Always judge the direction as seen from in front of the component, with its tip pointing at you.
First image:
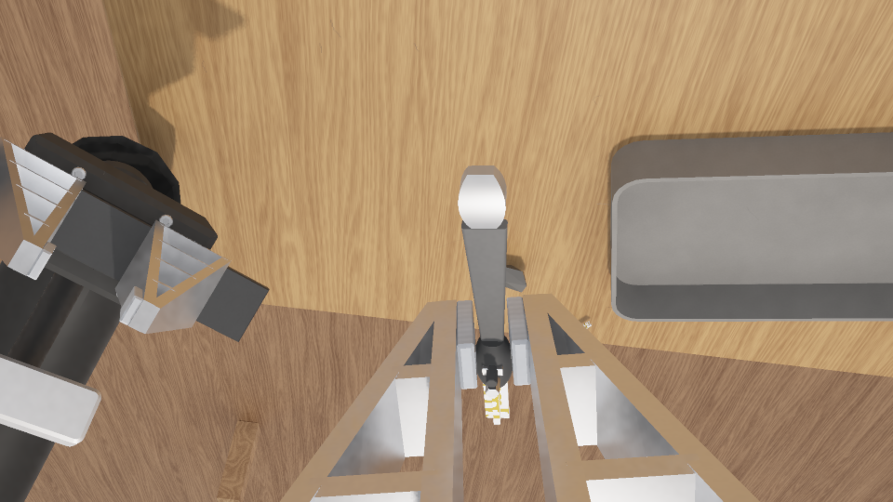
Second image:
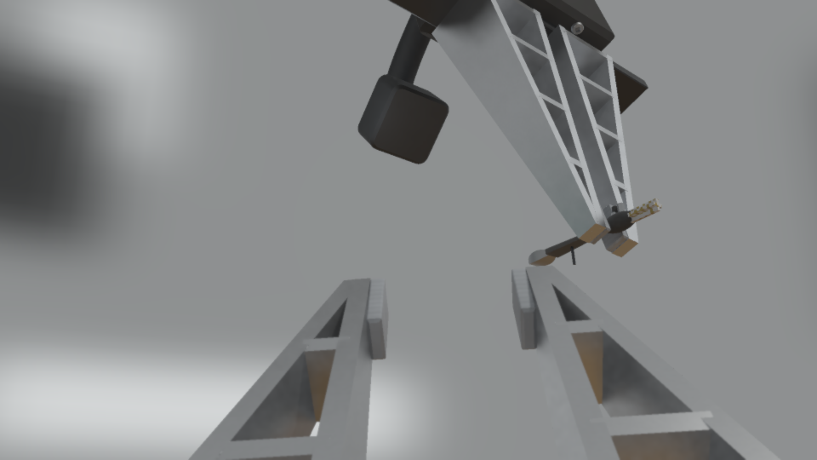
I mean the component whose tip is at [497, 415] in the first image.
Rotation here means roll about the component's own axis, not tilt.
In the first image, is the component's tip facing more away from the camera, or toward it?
Away
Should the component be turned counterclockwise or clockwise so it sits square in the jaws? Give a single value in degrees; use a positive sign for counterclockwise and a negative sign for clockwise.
-7
